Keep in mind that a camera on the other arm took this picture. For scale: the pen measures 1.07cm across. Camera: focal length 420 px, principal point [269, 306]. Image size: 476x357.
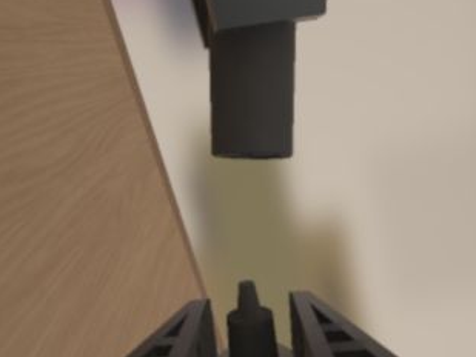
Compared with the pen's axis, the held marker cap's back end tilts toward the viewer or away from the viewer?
away
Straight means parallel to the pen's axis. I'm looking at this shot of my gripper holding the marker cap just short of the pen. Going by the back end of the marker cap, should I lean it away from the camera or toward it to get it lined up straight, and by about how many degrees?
Toward the camera, 7°
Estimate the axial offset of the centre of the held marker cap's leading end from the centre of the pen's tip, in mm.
23.3 mm
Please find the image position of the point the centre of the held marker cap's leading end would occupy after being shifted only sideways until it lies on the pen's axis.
[233, 159]
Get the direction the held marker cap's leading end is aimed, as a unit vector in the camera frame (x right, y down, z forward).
[-0.01, 0.96, 0.27]
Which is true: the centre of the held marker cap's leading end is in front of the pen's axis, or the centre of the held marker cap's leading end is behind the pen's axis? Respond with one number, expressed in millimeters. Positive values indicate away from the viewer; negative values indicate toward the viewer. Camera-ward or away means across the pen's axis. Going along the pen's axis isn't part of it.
+3.7
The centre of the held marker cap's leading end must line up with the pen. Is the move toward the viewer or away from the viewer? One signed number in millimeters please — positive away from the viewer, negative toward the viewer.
-3.7
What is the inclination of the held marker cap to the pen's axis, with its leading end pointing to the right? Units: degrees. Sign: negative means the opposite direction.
-5
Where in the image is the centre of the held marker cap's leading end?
[252, 156]
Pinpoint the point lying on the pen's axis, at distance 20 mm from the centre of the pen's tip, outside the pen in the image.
[235, 178]
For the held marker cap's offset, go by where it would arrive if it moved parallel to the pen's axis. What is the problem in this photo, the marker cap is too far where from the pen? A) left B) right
B
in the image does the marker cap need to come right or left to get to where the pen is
left
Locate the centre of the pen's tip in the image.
[246, 282]
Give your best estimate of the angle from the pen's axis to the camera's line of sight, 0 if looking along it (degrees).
71 degrees
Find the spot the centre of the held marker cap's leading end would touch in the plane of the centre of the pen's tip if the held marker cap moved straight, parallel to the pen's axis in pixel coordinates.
[262, 275]
